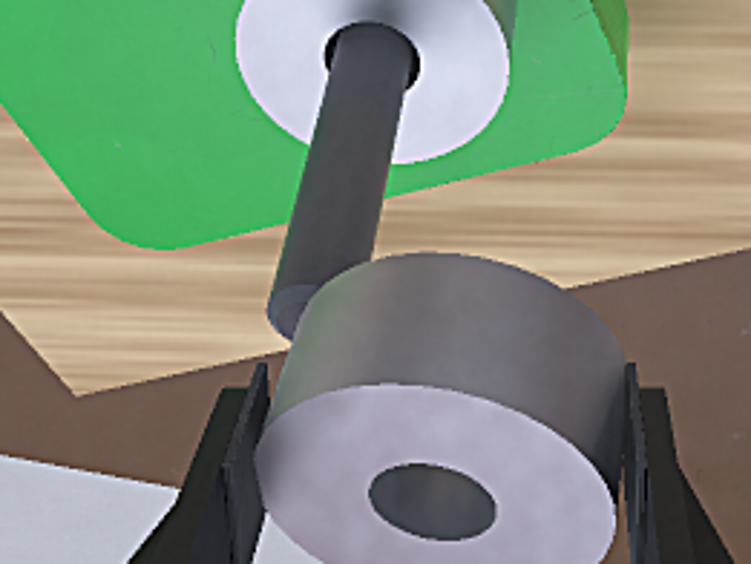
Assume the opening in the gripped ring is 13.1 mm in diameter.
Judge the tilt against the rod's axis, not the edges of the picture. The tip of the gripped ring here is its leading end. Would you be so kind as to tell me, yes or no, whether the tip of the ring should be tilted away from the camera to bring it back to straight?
Yes

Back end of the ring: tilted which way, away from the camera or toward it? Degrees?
Away from the camera, 2°

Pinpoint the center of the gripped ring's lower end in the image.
(462, 369)

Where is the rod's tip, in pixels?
(310, 325)

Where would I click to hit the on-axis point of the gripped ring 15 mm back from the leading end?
(437, 482)

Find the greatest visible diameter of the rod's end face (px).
70 px

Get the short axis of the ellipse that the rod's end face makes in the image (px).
46 px

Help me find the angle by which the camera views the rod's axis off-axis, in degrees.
49°

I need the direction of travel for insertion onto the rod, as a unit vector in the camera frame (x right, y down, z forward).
[0.06, -0.67, 0.74]

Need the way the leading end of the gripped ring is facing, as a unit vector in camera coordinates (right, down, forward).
[0.13, -0.67, 0.73]

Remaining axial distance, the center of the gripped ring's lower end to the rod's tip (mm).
3.3 mm

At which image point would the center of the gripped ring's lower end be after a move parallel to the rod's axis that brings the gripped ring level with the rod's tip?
(465, 346)

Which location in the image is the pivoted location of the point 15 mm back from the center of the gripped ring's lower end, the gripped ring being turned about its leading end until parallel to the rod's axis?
(448, 482)

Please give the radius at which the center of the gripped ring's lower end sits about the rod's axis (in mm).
17.2 mm
